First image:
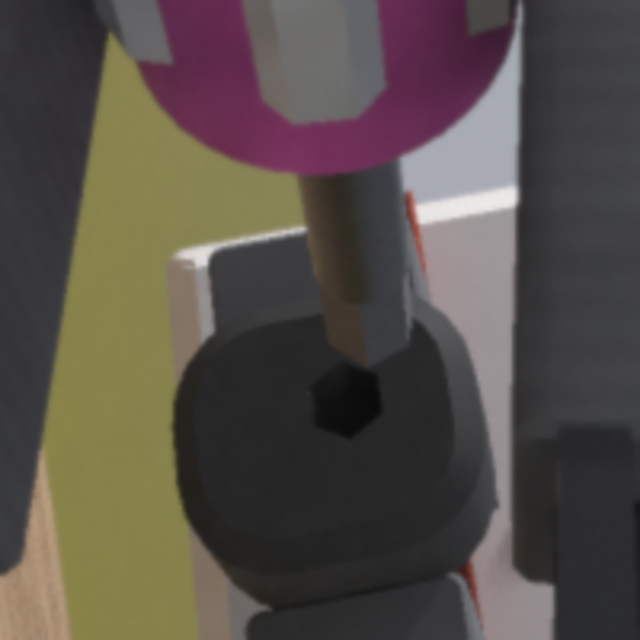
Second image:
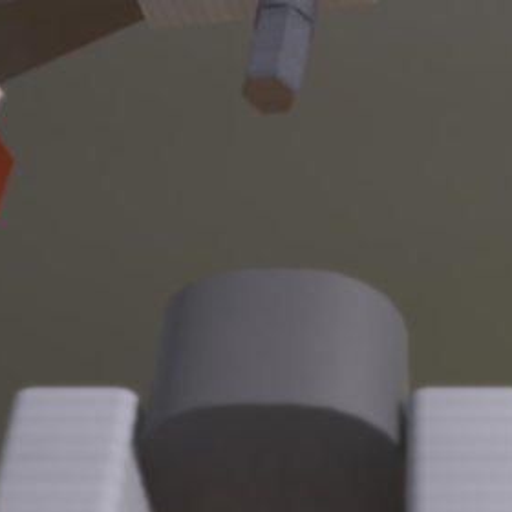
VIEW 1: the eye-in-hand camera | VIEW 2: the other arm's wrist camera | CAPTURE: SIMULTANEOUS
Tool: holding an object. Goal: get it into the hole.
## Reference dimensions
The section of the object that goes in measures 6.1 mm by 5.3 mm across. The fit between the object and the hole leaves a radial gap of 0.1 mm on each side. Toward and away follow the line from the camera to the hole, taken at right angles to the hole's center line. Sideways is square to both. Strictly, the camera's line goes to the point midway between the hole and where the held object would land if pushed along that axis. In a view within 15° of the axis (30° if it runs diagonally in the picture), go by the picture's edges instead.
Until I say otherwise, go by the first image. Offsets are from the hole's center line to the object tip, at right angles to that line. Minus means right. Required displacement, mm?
4 mm
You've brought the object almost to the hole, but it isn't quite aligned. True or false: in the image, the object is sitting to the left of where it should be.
False
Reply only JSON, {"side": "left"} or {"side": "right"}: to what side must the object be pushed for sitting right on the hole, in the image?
{"side": "left"}
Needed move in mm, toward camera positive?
-5 mm
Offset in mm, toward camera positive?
5 mm
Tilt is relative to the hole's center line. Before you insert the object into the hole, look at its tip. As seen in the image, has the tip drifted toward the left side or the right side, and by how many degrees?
The left side, 5 degrees
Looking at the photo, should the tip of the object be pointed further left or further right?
It should be pointed further right.
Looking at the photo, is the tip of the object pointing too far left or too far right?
It's pointing too far left.
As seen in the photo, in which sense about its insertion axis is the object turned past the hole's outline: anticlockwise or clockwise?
clockwise
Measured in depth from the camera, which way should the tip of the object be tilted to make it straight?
Away from the camera
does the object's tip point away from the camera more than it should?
no
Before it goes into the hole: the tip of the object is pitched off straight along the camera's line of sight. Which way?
Toward the lens
